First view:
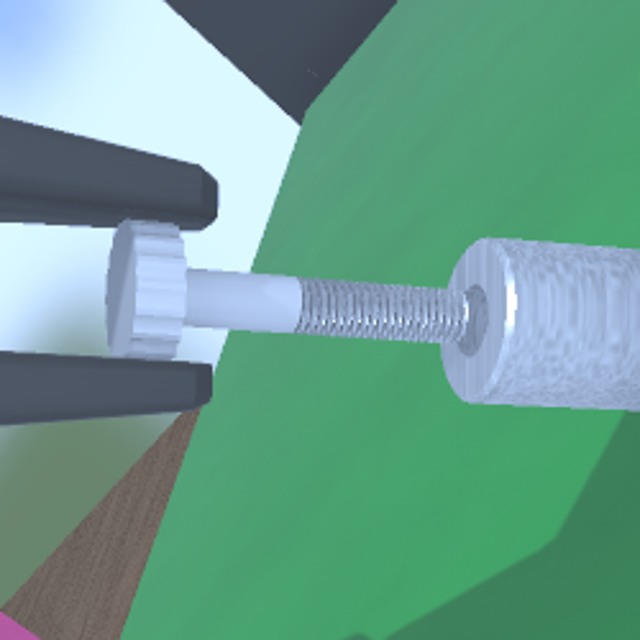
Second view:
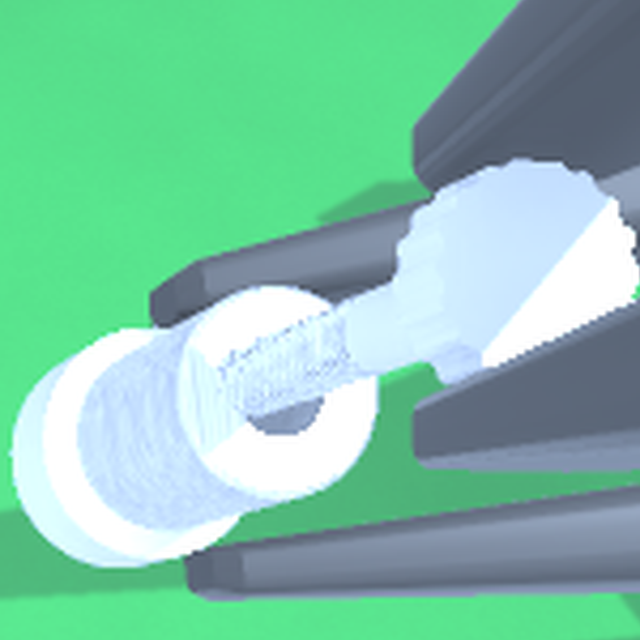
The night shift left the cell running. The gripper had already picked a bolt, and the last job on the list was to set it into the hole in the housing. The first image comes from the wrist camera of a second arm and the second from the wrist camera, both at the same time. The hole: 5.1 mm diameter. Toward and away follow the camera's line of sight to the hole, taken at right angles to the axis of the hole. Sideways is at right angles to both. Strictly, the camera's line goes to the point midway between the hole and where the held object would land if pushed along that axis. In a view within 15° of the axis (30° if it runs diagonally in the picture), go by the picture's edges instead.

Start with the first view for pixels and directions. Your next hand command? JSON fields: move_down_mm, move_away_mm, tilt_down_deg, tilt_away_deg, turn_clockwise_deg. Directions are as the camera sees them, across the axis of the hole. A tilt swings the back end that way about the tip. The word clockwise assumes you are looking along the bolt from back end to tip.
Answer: {"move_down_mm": 0.2, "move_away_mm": -2.0, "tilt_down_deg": 1, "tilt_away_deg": 4, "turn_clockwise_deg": 0}
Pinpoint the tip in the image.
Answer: [457, 317]
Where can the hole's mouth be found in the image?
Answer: [471, 321]
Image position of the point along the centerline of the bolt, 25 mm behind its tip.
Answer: [123, 292]
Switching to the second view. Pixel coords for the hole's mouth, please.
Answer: [281, 391]
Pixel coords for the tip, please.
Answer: [248, 381]
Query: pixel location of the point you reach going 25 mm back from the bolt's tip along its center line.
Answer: [536, 271]
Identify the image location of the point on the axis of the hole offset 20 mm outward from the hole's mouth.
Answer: [477, 310]
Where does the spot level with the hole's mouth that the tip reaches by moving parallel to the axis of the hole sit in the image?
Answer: [246, 382]
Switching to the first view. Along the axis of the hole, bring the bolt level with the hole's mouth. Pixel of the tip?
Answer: [460, 317]
